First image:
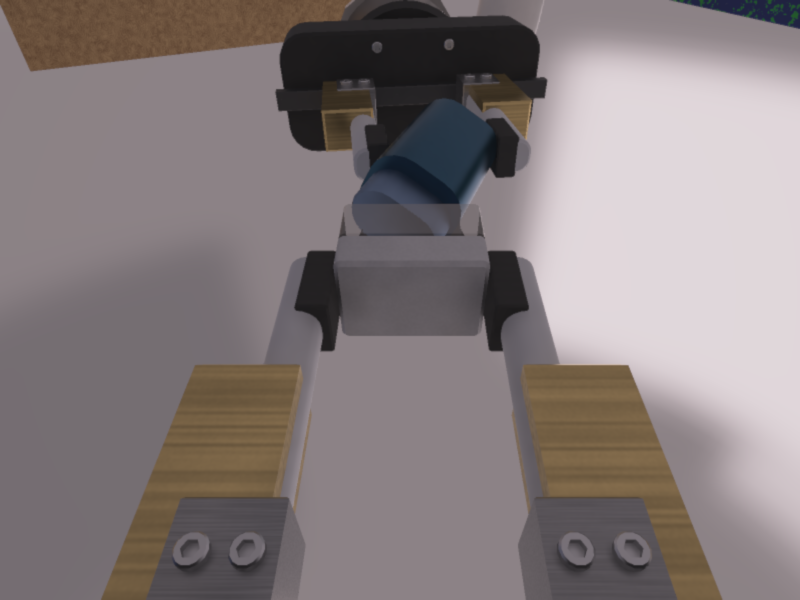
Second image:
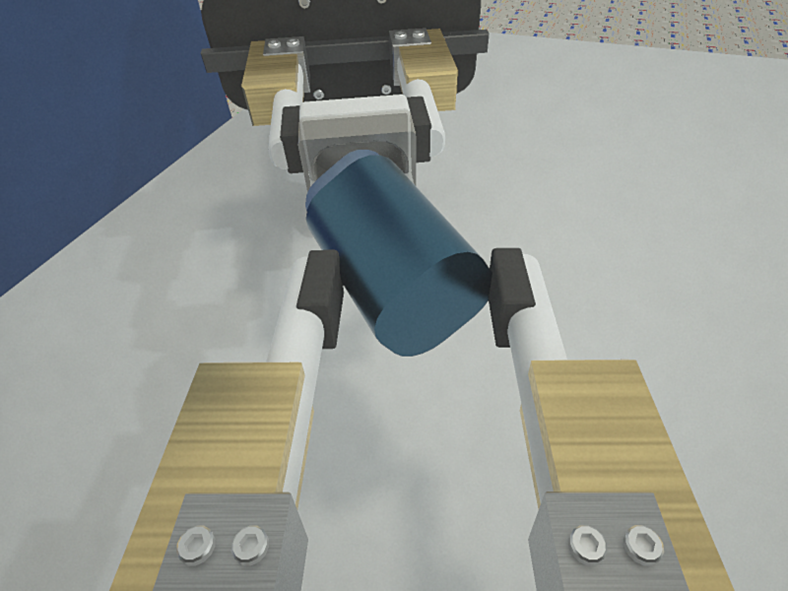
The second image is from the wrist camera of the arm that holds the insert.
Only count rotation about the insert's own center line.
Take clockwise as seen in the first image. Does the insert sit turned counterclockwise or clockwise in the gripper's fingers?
clockwise

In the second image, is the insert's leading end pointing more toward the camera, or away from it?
away

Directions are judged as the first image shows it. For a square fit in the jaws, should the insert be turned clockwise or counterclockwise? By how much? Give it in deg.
28.3 degrees counterclockwise

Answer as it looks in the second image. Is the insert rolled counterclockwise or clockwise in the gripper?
counterclockwise

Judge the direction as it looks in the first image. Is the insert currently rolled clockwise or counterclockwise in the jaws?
clockwise
